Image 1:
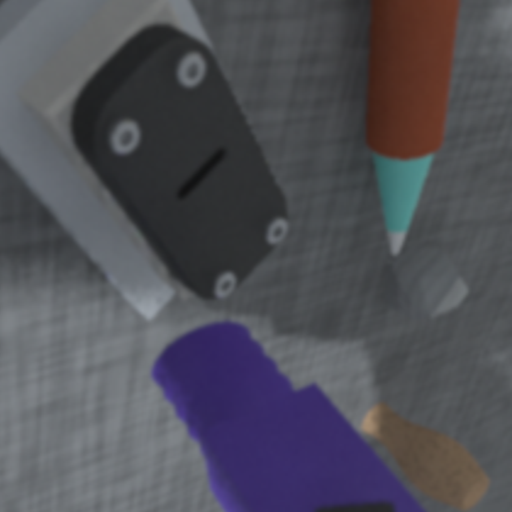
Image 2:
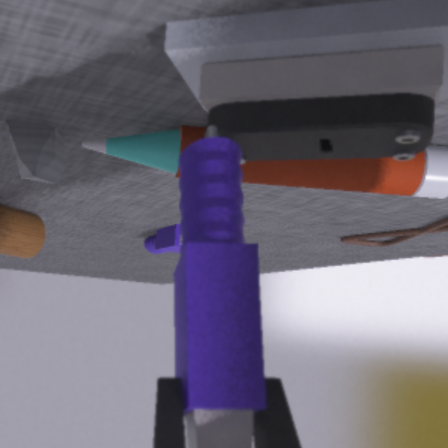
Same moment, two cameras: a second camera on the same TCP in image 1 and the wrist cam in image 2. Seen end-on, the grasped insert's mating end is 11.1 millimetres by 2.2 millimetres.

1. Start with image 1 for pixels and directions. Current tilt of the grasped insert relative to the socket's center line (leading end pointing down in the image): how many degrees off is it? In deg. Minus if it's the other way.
-9

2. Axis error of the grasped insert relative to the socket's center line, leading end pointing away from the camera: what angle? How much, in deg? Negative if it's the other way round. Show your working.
If it were straight, the grasped insert would be seen about 52° from end-on
It's seen about 43° from end-on
Its rear end leans 52 - 43 = 9° closer to the camera, so its leading end points farther from the camera
=> +9

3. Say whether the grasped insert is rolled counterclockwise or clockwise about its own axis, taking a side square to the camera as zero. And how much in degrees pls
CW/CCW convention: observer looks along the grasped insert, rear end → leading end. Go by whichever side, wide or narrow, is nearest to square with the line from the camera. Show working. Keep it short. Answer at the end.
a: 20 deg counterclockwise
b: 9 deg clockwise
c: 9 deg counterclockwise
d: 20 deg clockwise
Across its leading end, its midline runs from (165, 349) to (214, 329)
Square to the camera, that would run from (168, 355) to (211, 323)
So it's rolled about 20° clockwise
=> d

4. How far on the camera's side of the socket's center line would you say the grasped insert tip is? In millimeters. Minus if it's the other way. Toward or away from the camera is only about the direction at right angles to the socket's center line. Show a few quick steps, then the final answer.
Image 1: leading end at (190, 339), socket at (202, 175)
Image 2: leading end at (208, 137), socket at (325, 146)
Let g be the gap along the axis, d the offset away from image 1's camera, and s the offset downward in image 1
s ≈ 24.8 mm
In image 1 it looks 14.0 mm out along the axis: 0.72 g + 0.69 d - 0.08 s = 14.0
In image 2 it looks -25.9 mm across the axis (right is positive): -0.96 d - 0.28 s = -25.9
Solving: g = 3.3 mm, d = 19.7 mm
=> -19.7

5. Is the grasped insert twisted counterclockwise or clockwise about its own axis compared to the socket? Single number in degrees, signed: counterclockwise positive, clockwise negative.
-22

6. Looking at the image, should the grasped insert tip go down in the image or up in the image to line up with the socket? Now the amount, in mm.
24.8 mm up
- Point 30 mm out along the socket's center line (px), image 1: (323, 255)
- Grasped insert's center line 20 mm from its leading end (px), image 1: (236, 402)
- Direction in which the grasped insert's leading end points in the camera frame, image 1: [-0.45, -0.62, 0.64]
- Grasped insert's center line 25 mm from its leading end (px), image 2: (212, 240)
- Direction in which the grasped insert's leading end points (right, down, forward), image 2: [0.00, -0.97, 0.25]
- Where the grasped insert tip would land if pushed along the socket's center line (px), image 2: (209, 124)
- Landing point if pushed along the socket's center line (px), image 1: (179, 330)

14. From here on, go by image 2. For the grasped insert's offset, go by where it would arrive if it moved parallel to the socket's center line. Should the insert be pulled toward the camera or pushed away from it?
pushed
